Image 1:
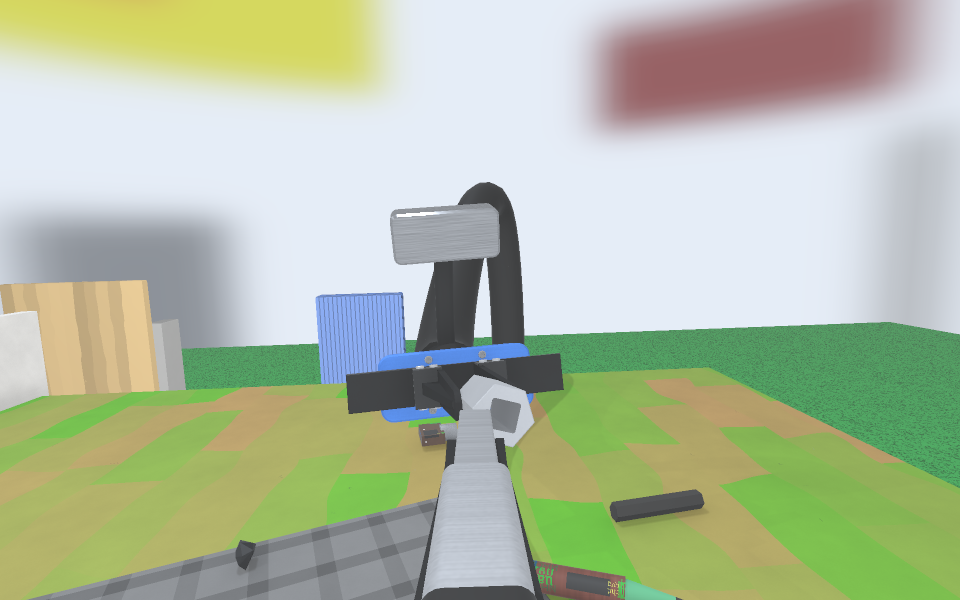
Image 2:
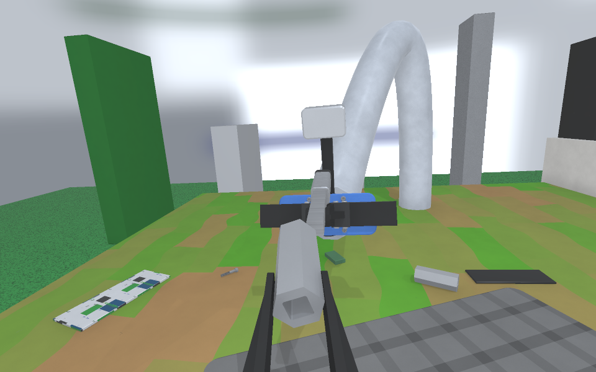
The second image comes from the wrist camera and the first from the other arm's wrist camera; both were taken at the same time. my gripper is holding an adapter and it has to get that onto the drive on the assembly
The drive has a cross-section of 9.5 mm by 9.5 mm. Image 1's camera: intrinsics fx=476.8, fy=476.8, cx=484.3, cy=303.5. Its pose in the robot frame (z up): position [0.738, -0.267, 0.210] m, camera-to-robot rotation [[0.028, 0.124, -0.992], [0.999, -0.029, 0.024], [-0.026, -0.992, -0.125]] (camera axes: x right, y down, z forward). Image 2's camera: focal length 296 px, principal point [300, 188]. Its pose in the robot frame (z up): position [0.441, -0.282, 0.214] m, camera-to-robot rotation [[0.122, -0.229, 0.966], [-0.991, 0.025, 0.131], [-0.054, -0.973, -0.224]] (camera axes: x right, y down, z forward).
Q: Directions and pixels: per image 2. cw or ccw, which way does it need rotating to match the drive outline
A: cw

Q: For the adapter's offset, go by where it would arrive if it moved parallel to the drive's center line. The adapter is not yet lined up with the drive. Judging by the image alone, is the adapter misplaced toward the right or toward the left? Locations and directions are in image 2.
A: Toward the left

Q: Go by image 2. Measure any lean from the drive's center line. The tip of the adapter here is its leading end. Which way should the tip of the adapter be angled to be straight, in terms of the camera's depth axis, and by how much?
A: Away from the camera, 4°

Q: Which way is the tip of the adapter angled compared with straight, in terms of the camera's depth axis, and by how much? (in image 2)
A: Toward the camera, 4°

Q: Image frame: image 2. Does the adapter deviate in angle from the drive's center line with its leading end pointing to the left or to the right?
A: Left

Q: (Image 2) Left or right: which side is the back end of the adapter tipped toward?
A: Right

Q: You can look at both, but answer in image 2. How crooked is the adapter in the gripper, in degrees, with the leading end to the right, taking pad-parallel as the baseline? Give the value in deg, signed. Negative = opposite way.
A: 0

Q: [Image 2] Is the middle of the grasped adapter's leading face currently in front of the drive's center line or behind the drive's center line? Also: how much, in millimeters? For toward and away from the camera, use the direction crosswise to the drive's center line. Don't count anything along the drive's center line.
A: 2.1 mm behind

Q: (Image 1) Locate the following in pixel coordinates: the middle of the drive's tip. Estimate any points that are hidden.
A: [475, 424]

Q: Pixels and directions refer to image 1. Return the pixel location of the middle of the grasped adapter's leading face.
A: [503, 415]

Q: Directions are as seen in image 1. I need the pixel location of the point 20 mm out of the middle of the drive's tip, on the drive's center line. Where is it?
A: [475, 409]

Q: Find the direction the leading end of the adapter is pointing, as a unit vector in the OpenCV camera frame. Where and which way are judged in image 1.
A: [0.16, -0.08, -0.98]

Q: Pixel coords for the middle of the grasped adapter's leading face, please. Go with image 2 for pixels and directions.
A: [296, 235]

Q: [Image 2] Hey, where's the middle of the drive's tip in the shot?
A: [315, 228]

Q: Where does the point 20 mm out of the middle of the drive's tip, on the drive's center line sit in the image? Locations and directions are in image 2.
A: [312, 246]

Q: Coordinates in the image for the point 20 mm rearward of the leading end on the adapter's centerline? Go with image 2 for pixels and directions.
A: [297, 259]

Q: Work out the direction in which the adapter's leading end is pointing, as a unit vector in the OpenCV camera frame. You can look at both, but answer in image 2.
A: [-0.03, -0.42, 0.91]

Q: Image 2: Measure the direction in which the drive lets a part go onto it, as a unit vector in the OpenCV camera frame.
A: [0.12, -0.33, 0.94]

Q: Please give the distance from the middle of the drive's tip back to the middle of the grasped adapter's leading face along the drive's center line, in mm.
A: 9.0

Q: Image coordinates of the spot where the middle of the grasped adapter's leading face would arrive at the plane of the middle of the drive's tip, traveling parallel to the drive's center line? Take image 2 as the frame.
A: [298, 228]

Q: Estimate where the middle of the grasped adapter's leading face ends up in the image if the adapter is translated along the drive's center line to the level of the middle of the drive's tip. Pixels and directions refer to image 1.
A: [505, 423]
